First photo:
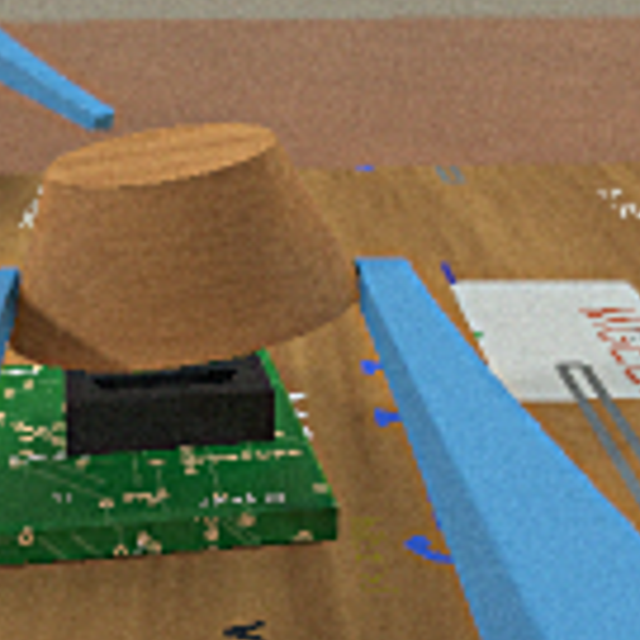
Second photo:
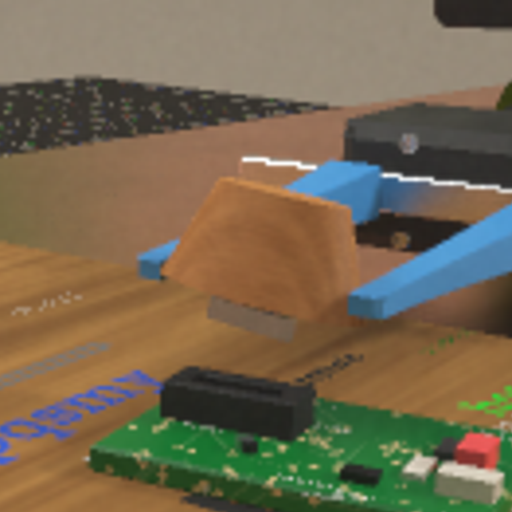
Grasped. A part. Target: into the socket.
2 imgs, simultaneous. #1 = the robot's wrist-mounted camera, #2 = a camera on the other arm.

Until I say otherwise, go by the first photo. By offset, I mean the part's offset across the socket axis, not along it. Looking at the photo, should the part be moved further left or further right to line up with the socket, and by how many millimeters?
Further left, 3.8 mm
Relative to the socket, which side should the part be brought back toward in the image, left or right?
Left
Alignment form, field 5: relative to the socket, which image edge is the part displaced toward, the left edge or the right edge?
Right edge
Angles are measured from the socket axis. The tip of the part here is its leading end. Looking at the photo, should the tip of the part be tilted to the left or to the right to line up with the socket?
To the left.
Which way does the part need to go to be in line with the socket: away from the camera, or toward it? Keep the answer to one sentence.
It needs to go away from the camera.
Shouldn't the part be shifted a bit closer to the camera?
No
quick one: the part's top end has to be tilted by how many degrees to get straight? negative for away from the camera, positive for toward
-9.3°
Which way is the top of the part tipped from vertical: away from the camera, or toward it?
toward
